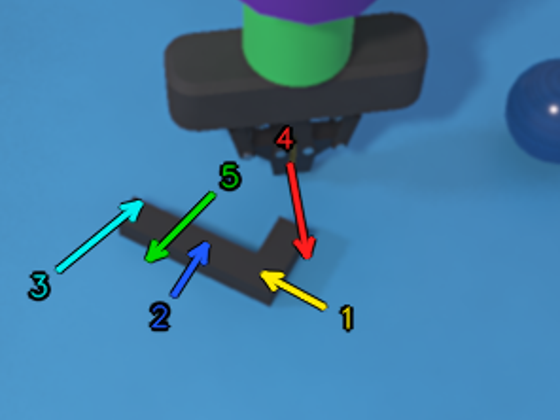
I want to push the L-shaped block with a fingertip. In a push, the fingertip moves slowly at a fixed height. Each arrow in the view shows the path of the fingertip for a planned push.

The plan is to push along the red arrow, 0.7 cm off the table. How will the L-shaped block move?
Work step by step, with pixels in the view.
The push goes from (290, 164) to (307, 255).
In the view, it goes mostly down.
The center of mass is at (218, 250).
The push's line passes right of the center of mass.
Pushing down, right of the center of mass, turns it clockwise.
Answer: It slides, and turns clockwise by about 30° (seen from above).
